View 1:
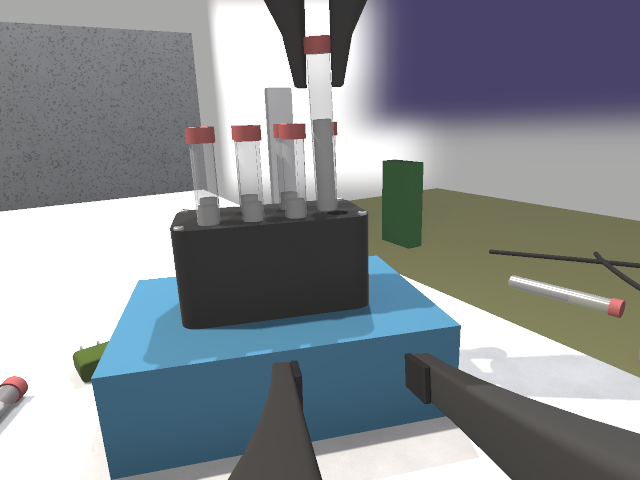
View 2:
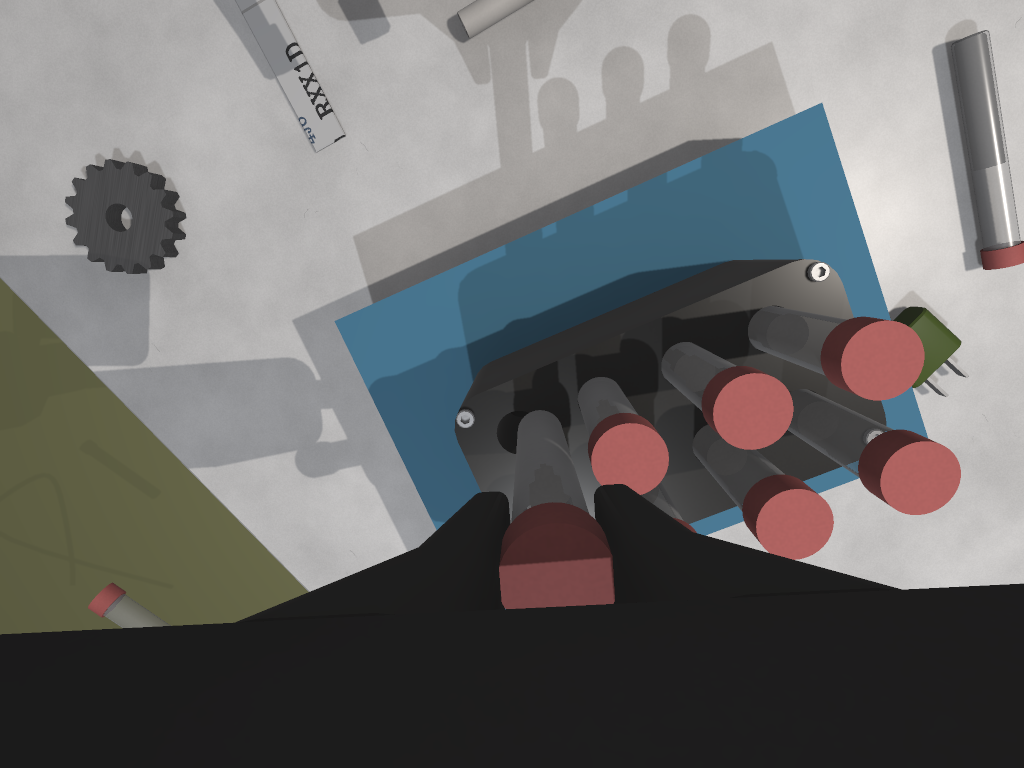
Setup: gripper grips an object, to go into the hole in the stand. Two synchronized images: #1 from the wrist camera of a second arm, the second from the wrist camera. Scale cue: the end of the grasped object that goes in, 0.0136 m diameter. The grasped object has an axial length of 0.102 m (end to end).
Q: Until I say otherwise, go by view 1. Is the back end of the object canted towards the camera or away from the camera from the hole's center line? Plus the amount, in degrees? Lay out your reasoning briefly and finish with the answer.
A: If it were straight, the object would be seen about 78° from end-on
It's seen about 74° from end-on
Its back end leans 78 - 74 = 4° towards the camera, so its leading end points away from the camera
=> towards, 4°
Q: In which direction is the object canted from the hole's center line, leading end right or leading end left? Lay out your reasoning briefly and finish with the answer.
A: Leading end at [327, 209]
50 mm back along its center line: [322, 130]
If it were straight, that would be at [324, 130]
The difference has a component of 2.2 px left
At about 1.63 px/mm, that's 2.2 / 1.63 = 1.3 mm
Its back end leans asin(1.3 / 50) = 1° that way, so its leading end points right
=> right
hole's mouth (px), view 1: [337, 212]
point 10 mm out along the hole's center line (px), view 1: [337, 197]
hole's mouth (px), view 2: [519, 432]
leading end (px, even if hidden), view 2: [540, 431]
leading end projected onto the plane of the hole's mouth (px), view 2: [539, 429]
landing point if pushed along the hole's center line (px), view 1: [327, 213]
